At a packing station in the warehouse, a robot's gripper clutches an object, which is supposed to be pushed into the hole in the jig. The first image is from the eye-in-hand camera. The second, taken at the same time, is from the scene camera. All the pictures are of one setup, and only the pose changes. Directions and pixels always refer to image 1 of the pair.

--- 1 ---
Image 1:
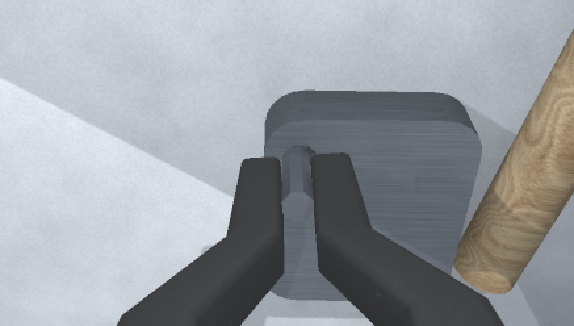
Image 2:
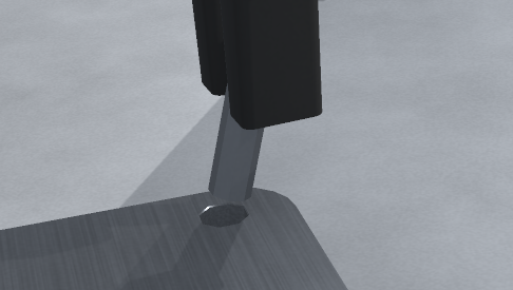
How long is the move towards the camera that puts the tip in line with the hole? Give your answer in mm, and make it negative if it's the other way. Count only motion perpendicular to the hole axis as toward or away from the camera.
-2
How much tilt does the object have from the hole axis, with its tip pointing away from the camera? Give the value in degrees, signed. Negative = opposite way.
+16
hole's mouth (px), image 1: [300, 157]
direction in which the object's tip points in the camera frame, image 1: [0.02, -0.31, 0.95]

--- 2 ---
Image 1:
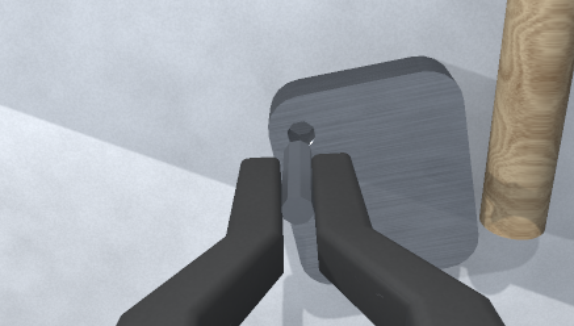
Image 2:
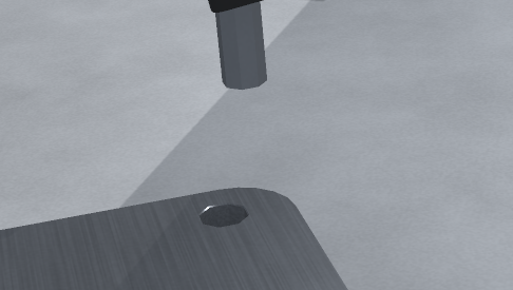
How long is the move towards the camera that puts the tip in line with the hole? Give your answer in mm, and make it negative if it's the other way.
-6
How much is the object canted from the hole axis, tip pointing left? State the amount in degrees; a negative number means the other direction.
0
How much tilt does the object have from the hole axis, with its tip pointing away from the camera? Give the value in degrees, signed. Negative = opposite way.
0
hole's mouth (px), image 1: [301, 134]
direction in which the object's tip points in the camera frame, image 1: [0.04, -0.41, 0.91]
